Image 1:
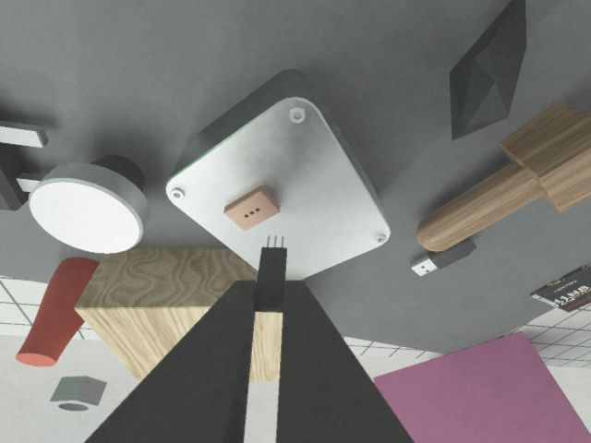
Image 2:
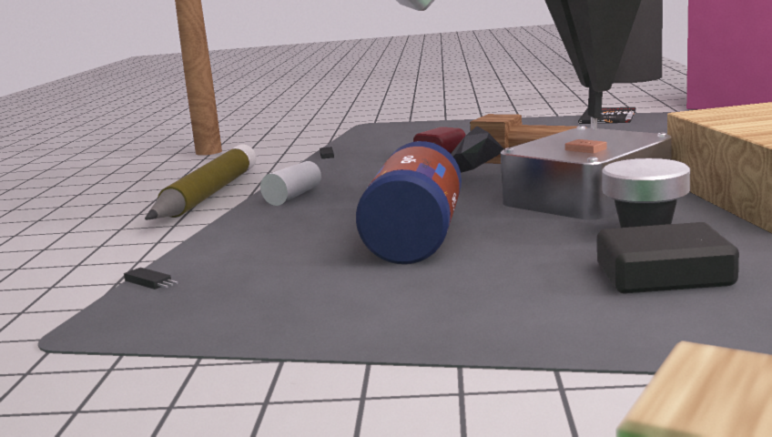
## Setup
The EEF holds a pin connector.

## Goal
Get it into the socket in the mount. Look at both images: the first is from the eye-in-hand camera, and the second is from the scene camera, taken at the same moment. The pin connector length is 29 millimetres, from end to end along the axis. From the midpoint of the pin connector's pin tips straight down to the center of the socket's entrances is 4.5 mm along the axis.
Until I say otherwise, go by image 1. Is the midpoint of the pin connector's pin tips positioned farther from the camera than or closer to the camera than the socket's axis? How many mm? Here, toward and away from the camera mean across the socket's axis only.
6.7 mm farther

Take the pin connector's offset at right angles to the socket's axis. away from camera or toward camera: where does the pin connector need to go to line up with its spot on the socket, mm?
toward camera, 6.7 mm

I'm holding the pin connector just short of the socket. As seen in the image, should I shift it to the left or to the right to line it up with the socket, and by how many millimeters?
To the left, 9.0 mm

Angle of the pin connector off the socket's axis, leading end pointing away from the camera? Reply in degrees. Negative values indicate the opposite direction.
-3

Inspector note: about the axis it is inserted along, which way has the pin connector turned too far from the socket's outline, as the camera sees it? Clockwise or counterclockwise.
clockwise

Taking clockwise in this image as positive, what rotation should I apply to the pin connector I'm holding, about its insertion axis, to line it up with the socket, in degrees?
-33°

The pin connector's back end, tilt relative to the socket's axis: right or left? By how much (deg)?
4° left

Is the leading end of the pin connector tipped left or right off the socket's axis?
right
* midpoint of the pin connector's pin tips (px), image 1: [276, 236]
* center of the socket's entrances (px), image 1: [251, 213]
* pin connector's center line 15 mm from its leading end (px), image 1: [272, 271]
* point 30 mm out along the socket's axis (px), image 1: [244, 284]
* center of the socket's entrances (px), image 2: [585, 142]
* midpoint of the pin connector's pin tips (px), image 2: [593, 128]
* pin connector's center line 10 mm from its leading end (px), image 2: [594, 109]
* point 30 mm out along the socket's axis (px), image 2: [584, 80]
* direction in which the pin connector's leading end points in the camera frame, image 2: [0.02, 0.94, 0.34]
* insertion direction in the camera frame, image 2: [0.08, 0.96, 0.27]
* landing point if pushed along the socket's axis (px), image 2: [593, 137]
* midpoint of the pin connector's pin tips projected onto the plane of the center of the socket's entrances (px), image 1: [276, 228]

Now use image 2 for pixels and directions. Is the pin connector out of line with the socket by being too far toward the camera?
No
